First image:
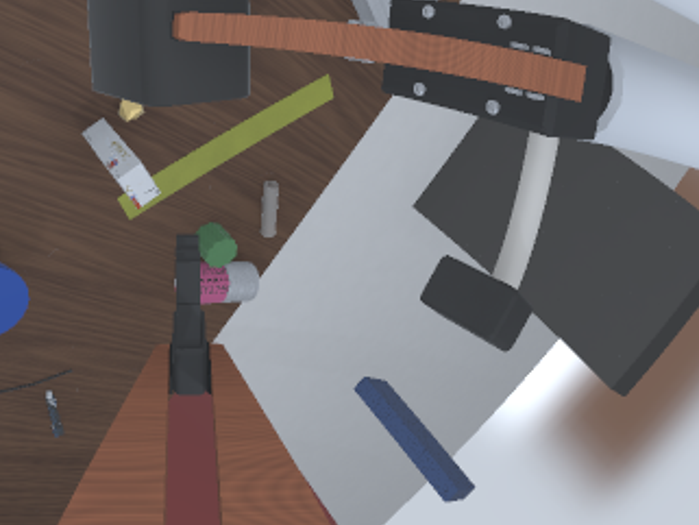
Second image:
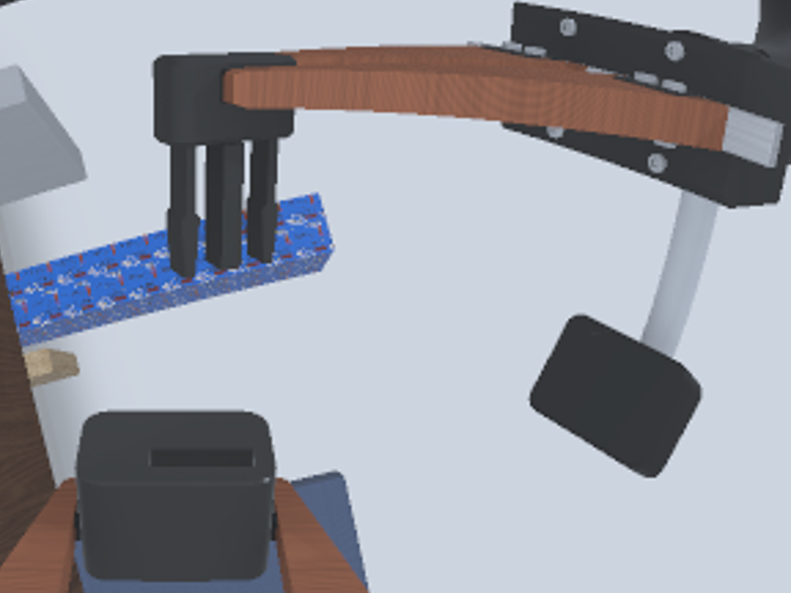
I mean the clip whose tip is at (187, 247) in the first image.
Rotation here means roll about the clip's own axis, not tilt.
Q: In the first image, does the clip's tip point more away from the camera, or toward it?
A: toward
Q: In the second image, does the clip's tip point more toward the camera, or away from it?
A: away
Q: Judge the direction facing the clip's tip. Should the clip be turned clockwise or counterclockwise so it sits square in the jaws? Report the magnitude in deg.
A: 0°
